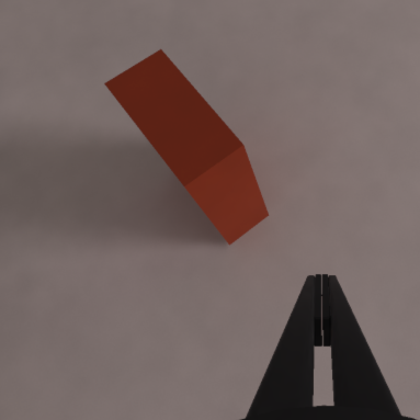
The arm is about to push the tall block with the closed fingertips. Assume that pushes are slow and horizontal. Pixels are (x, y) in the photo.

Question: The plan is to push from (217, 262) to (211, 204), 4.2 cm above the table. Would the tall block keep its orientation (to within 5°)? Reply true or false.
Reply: true
